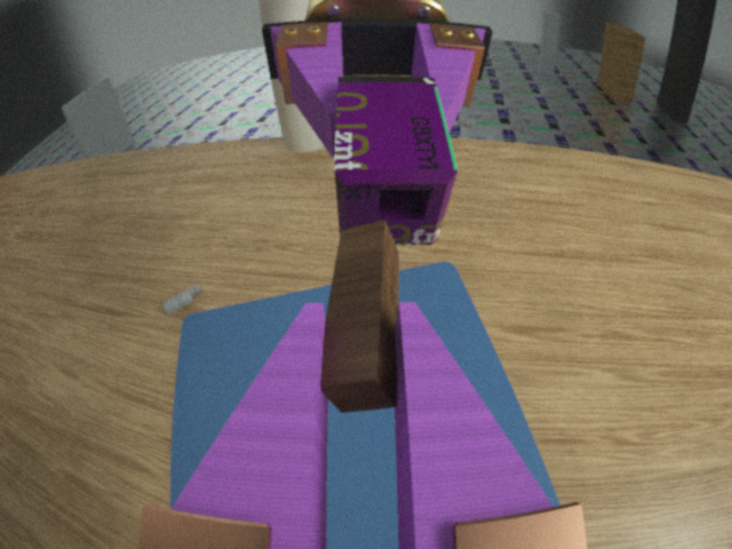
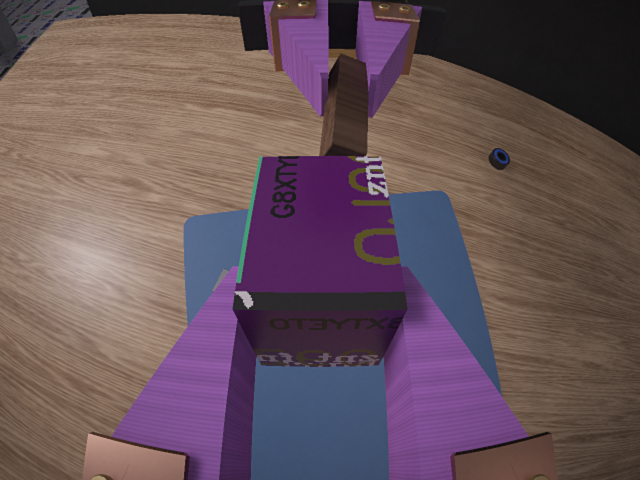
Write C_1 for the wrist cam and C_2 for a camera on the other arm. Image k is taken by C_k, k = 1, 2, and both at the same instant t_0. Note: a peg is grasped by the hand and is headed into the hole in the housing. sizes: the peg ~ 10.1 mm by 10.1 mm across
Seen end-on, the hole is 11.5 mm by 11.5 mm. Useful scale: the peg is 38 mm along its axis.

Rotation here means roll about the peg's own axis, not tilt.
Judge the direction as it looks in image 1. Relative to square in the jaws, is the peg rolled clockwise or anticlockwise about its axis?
Anticlockwise
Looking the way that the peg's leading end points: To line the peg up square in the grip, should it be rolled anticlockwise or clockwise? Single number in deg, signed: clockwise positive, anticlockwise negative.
21
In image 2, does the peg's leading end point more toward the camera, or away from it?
Toward
